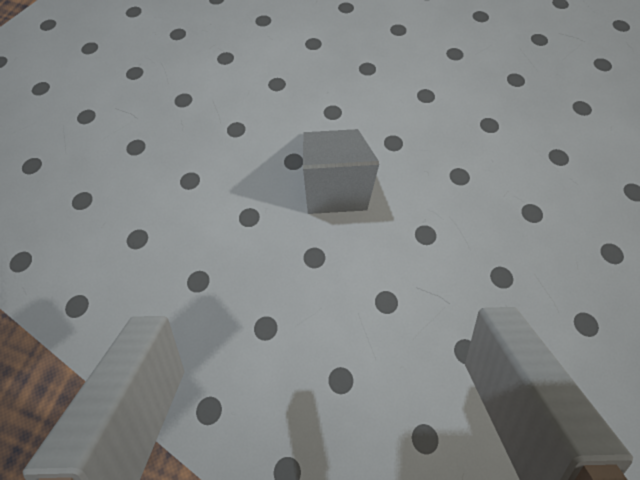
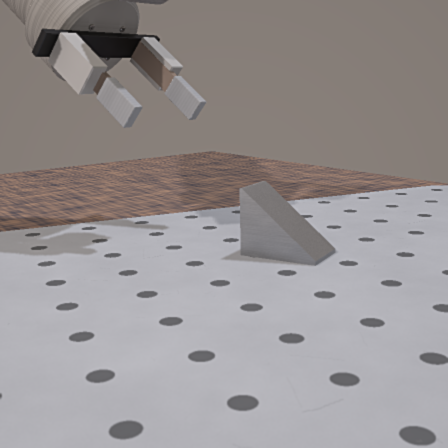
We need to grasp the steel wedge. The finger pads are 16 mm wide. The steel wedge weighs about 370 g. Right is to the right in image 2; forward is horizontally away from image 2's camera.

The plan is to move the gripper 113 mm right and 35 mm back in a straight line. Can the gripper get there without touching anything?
Yes.
